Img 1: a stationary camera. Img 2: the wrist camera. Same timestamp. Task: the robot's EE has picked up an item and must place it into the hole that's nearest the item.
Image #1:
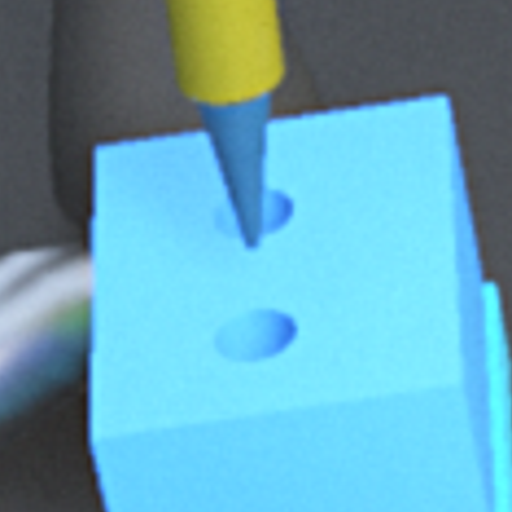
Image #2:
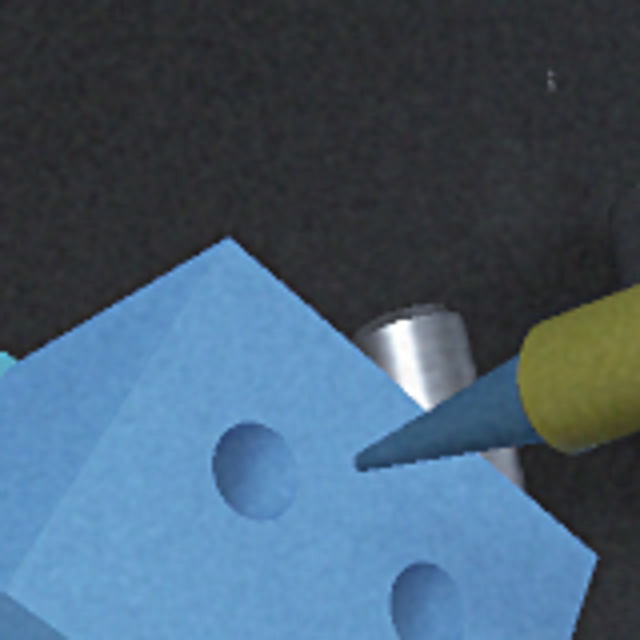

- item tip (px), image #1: (253, 245)
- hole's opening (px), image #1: (255, 335)
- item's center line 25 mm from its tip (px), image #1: (222, 21)
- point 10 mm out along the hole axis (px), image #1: (238, 255)
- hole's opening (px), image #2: (256, 471)
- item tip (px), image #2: (360, 462)
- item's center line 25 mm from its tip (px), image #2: (629, 361)
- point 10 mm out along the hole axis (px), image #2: (352, 417)
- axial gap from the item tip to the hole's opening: 8 mm
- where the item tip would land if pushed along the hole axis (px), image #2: (279, 507)
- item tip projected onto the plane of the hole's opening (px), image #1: (267, 312)
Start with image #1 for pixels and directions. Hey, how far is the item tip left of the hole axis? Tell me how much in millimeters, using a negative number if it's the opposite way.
-2
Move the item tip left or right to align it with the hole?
left
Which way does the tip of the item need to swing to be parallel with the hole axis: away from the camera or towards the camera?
away
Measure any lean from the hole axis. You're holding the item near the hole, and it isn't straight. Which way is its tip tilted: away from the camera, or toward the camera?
toward
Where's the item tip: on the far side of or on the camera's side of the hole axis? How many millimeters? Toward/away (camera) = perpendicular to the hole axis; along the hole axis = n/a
far side, 3 mm
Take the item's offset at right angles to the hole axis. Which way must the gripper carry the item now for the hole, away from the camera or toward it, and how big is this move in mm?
Toward the camera, 3 mm.
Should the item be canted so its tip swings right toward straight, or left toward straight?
Right
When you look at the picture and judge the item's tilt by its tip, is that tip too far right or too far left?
The tip is too far left.
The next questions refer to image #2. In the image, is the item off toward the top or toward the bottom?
Bottom
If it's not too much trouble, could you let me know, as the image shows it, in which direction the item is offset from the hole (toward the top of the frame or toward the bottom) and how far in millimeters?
Toward the bottom of the frame, 3 mm
